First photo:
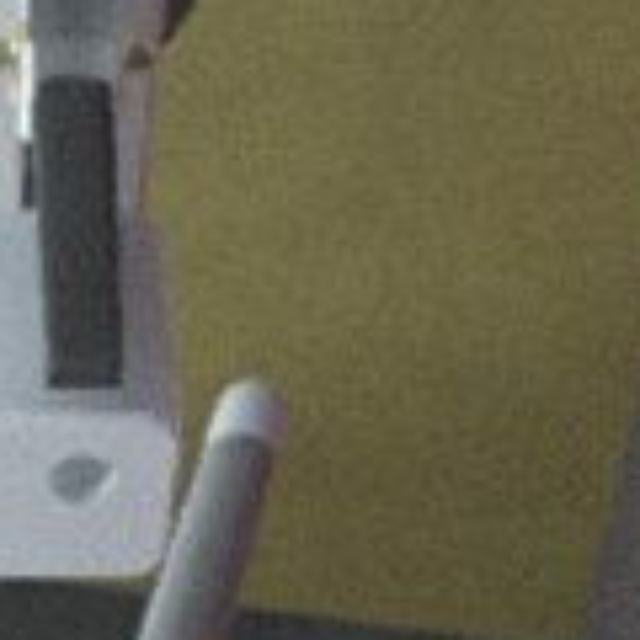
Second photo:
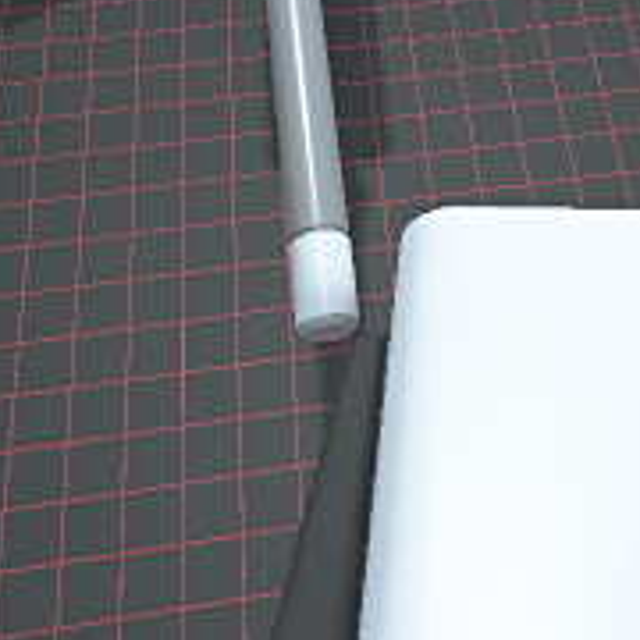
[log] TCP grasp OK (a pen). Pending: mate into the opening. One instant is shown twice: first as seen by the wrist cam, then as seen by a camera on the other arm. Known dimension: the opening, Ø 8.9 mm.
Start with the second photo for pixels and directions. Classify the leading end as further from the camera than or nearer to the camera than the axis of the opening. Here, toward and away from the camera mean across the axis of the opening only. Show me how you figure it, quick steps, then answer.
The second photo: leading end at (328, 333), opening at (508, 318)
The first photo: leading end at (255, 408), opening at (80, 479)
Let g be the gap along the axis, d the offset away from the second photo's camera, and s the offset to the right in the second photo
s ≈ -21.1 mm
In the second photo it looks -2.3 mm out along the axis: 0.82 g - 0.58 d - 0.05 s = -2.3
In the first photo it looks 21.4 mm across the axis (right is positive): 1.0 d + 0.01 s = 21.4
Solving: g = 11.2 mm, d = 21.6 mm
Answer: Further
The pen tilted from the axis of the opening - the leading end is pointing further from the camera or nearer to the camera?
Further
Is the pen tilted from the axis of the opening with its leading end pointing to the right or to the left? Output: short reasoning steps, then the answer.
Leading end at (328, 333)
30 mm back along its center line: (306, 128)
If it were straight, that would be at (355, 159)
The difference has a component of 47.5 px to the left
At about 6.95 px/mm, that's 47.5 / 6.95 = 6.8 mm
Its back end leans asin(6.8 / 30) = 13° that way, so its leading end points to the right
Answer: Right
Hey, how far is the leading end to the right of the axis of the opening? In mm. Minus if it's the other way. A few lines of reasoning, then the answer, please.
Leading end at (328, 333), opening at (508, 318)
Gap along the axis ≈ 10.9 mm
Pushed straight in, it lands at (317, 410)
Its miss has a component of 182.3 px to the left
Scale that way ≈ 8.65 px/mm
Offset = 182.3 / 8.65 = 21.1 mm
Answer: -21.1
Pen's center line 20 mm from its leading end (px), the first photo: (228, 495)
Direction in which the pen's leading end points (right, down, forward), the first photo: [0.28, -0.56, 0.78]
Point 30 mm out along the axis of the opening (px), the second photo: (512, 122)
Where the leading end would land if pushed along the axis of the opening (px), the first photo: (246, 348)
